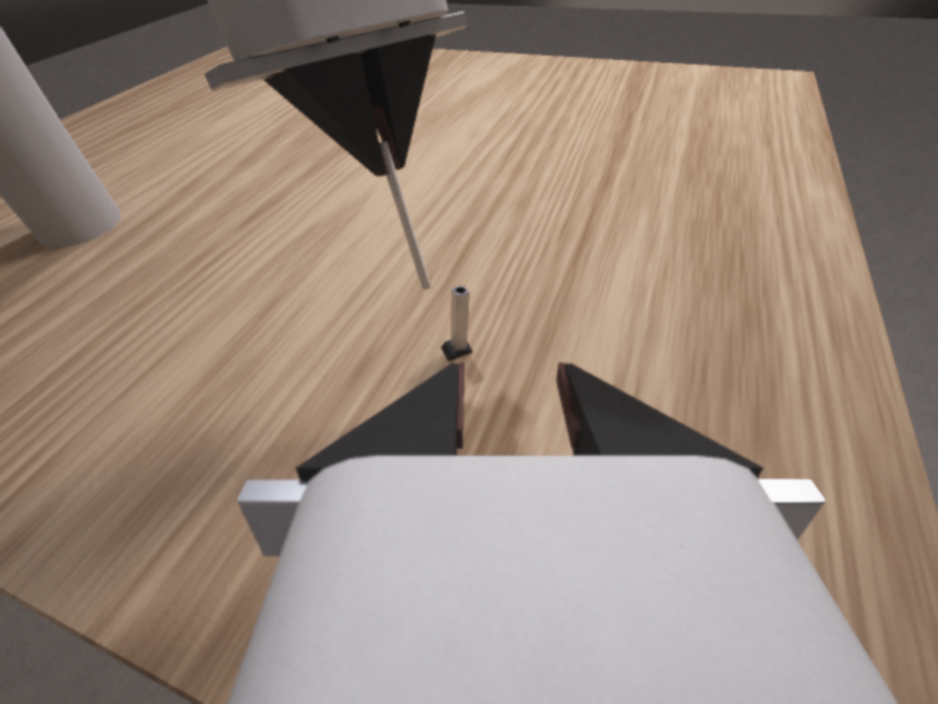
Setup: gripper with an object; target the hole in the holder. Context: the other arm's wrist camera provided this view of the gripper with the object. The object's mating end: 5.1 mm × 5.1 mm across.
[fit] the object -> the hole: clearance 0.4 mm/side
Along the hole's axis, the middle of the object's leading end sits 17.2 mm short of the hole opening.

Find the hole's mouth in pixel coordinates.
[460, 290]
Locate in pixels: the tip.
[426, 287]
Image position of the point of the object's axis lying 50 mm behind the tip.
[398, 196]
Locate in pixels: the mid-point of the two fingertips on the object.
[390, 172]
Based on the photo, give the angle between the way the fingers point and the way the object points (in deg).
0.0°
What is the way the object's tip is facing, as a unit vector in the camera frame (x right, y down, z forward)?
[0.23, 0.82, 0.52]
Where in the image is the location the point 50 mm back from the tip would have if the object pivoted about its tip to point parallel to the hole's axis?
[424, 202]
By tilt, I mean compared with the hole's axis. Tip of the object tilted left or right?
Right
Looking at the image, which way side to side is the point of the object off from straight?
Right
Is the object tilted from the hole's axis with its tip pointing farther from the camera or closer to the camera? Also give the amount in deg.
Closer, 13.7°
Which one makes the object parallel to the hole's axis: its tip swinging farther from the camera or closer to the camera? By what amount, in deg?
Farther, 13.7°
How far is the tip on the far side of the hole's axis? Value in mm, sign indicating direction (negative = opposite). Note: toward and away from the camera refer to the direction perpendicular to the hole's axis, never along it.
-20.5
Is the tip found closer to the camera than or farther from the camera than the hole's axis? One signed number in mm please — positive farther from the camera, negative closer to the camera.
-20.5
